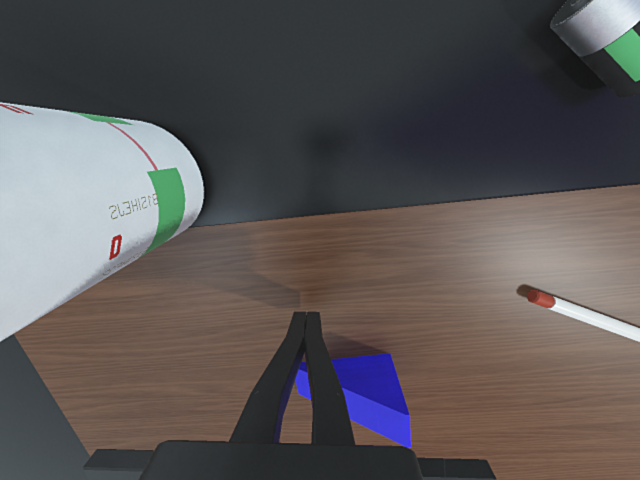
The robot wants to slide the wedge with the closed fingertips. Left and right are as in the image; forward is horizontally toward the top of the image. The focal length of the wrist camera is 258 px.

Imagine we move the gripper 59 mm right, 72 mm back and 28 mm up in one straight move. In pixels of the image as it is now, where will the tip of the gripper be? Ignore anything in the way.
(397, 442)

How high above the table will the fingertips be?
42 mm

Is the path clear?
No
